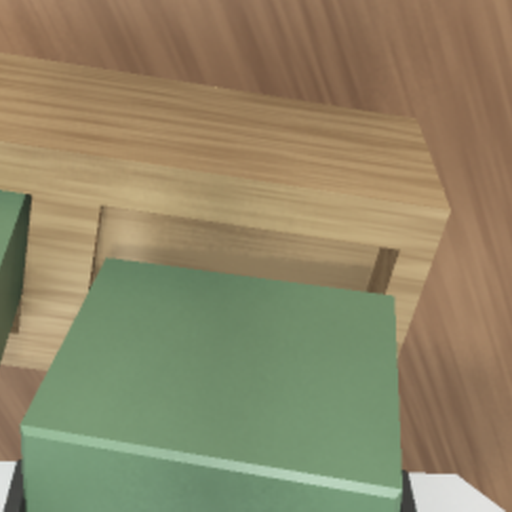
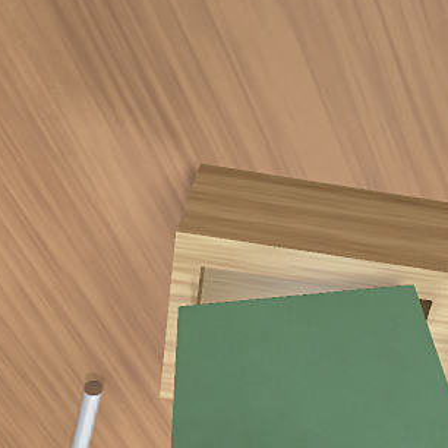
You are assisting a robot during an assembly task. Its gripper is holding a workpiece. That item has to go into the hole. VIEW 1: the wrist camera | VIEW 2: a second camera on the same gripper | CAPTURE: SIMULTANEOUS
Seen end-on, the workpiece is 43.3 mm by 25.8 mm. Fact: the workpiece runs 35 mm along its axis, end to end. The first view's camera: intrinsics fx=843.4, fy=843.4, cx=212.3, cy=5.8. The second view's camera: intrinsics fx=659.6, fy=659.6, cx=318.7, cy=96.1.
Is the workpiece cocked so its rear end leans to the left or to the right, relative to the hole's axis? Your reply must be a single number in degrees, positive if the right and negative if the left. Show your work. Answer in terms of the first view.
Leading end at [243, 344]
20 mm back along its center line: [222, 446]
If it were straight, that would be at [245, 462]
The difference has a component of 23.6 px to the left
At about 7.56 px/mm, that's 23.6 / 7.56 = 3.1 mm
Its rear end leans asin(3.1 / 20) = 9° that way, so its leading end points to the right
Answer: -9
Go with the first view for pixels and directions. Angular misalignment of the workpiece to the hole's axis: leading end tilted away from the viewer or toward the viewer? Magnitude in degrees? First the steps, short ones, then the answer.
Leading end at [243, 344]
20 mm back along its center line: [222, 446]
If it were straight, that would be at [245, 462]
The difference has a component of 13.1 px toward the viewer
At about 5.19 px/mm, that's 13.1 / 5.19 = 2.5 mm
Its rear end leans asin(2.5 / 20) = 7° that way, so its leading end points away from the viewer
Answer: 7° away
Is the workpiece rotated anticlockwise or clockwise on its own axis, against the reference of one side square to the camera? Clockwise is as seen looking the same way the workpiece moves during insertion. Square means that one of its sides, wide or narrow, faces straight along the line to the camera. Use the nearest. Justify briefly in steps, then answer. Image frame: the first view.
Across its leading end, its midline runs from [112, 325] to [382, 365]
Square to the camera, that would run from [113, 310] to [379, 380]
So it's rolled about 8° anticlockwise
Answer: Anticlockwise
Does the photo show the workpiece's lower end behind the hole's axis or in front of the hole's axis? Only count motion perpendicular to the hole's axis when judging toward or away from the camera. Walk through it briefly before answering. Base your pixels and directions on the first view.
The first view: leading end at [243, 344], hole at [234, 298]
The second view: leading end at [297, 338], hole at [306, 337]
Let g be the gap along the axis, d the offset away from the first view's camera, and s the offset to the right in the first view
s ≈ 1.3 mm
In the first view it looks 6.8 mm out along the axis: 0.69 g + 0.72 d = 6.8
In the second view it looks 0.3 mm out along the axis: 0.7 g - 0.71 d + 0.05 s = 0.3
Solving: g = 5.0 mm, d = 4.6 mm
Answer: Behind
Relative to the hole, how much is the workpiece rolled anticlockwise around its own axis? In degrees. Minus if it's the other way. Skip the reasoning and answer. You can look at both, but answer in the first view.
+9
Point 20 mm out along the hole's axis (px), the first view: [235, 405]
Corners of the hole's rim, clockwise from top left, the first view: [100, 204], [400, 249], [355, 382], [80, 343]
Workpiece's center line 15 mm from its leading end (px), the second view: [307, 410]
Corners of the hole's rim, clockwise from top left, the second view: [201, 266], [432, 300], [401, 401], [188, 371]
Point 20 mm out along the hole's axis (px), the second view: [302, 422]
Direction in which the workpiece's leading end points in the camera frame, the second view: [-0.14, -0.52, 0.84]
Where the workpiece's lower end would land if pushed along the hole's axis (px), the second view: [299, 320]
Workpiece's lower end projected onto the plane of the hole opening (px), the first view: [243, 320]
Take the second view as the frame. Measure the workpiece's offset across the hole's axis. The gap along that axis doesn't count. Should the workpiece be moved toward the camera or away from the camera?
away from the camera
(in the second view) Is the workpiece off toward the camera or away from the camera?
toward the camera
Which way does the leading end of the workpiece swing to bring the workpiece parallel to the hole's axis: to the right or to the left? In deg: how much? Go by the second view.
10° right
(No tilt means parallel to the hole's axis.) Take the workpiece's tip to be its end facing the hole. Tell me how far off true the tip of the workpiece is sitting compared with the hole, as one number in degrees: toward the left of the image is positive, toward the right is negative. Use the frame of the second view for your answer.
10°
